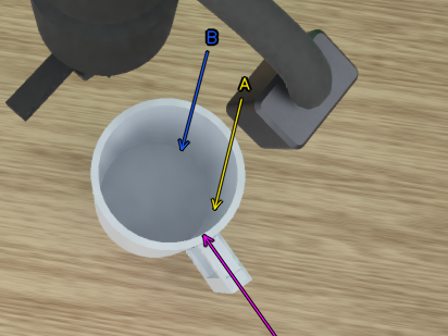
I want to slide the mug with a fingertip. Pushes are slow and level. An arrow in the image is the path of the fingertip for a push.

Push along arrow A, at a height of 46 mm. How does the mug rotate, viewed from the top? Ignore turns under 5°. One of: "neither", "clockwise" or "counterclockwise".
clockwise
